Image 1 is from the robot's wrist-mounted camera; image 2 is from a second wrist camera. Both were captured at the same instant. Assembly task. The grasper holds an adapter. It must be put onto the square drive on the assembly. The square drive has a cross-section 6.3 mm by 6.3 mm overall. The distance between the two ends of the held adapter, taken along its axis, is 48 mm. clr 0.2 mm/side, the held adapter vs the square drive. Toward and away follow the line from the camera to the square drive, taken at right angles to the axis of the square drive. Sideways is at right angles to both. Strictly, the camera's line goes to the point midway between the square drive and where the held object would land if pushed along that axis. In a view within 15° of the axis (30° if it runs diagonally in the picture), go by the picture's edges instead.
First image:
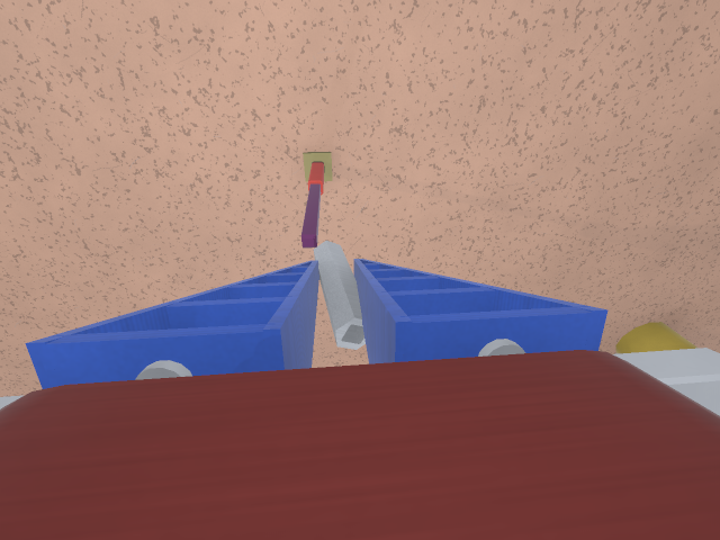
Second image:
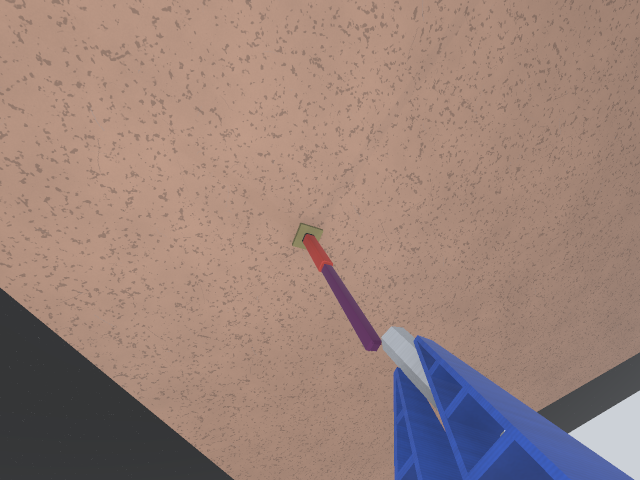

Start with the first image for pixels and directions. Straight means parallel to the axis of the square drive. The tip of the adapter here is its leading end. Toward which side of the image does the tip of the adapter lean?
Left
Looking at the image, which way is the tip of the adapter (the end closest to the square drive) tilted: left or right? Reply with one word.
left
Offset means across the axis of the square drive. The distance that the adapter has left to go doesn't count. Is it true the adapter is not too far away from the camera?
No
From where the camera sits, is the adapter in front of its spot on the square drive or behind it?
behind
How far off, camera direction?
4 mm too far from the camera.
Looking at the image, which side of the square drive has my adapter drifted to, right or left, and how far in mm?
Right, 8 mm
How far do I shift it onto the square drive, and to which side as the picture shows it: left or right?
8 mm to the left
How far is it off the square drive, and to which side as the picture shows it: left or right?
8 mm to the right
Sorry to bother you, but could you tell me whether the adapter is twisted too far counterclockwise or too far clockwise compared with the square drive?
Clockwise
